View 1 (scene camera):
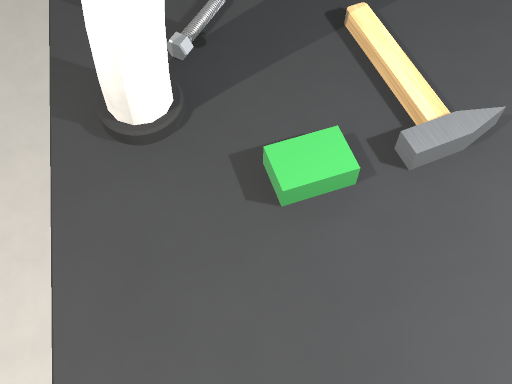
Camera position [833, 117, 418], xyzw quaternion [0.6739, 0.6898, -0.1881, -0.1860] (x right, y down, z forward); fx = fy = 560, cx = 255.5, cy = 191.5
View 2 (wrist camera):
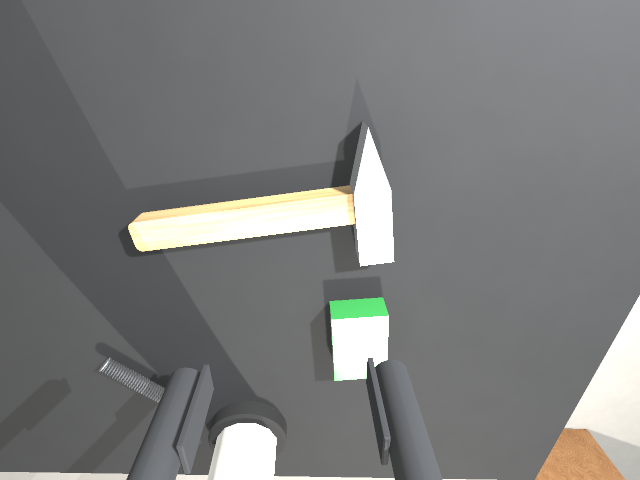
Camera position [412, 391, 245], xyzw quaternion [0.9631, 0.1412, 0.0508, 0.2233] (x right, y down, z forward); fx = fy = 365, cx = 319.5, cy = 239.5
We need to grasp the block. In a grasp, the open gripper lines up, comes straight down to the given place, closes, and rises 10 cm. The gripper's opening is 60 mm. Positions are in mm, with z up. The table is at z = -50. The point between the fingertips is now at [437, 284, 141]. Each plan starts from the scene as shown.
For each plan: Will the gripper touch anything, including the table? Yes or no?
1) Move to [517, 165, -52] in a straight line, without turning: Yes
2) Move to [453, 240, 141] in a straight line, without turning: No
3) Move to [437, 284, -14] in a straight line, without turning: No
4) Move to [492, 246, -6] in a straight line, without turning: No
